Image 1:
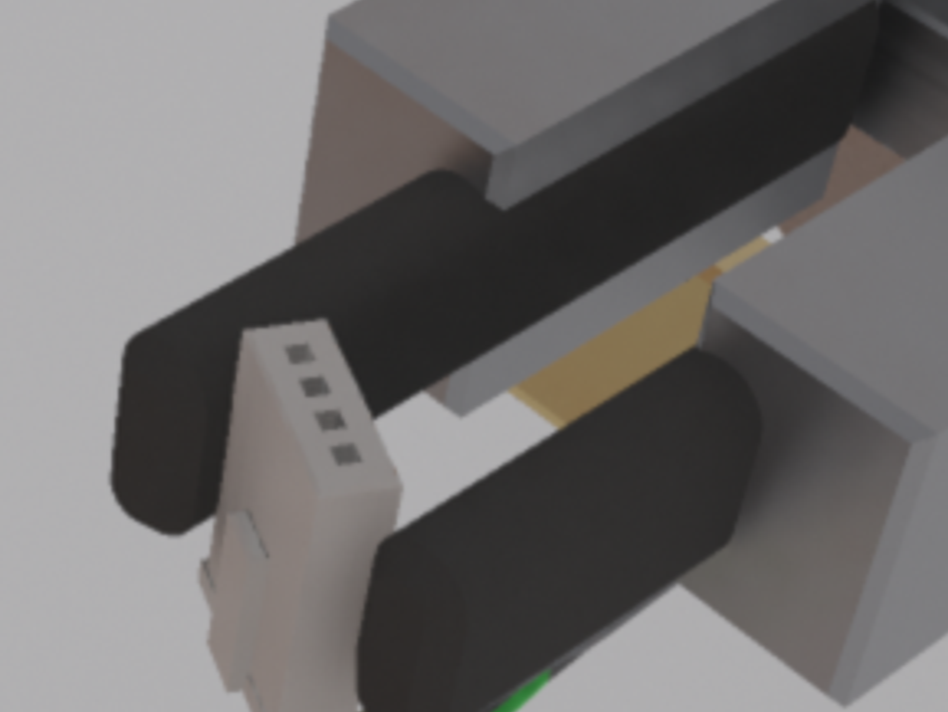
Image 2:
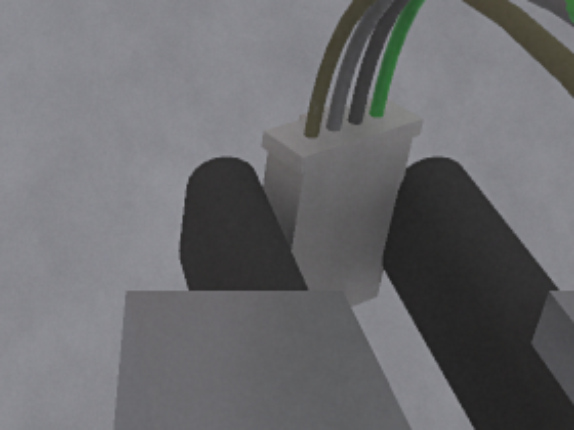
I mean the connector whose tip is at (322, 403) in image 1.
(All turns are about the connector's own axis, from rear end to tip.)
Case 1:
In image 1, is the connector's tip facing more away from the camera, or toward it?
toward

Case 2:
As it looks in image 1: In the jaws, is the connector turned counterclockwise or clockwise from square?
clockwise
